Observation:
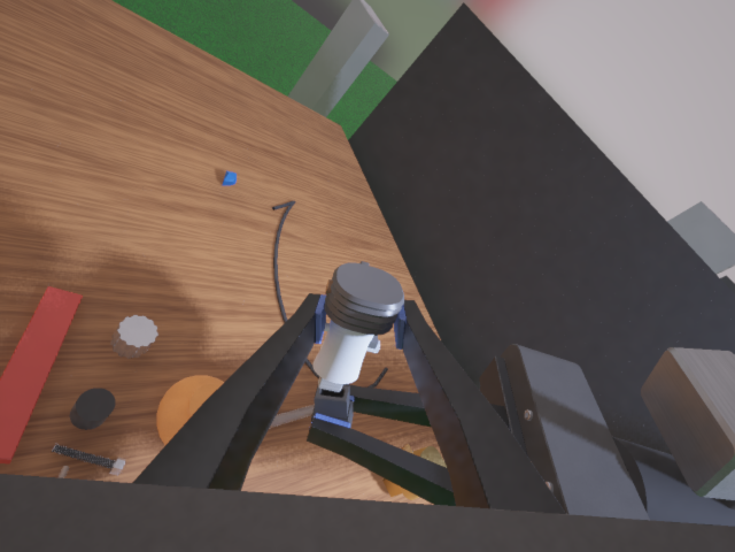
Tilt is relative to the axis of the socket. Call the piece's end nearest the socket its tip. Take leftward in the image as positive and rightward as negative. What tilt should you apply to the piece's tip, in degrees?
-16°

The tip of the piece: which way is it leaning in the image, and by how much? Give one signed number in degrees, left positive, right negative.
16°

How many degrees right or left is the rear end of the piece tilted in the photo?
16° right.

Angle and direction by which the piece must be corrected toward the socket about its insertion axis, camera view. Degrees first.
8° clockwise

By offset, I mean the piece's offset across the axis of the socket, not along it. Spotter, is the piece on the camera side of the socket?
Yes

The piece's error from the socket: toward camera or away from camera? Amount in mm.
Toward camera, 3.4 mm.

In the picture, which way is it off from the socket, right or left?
left

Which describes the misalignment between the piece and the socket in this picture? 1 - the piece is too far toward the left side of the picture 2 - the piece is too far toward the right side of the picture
1
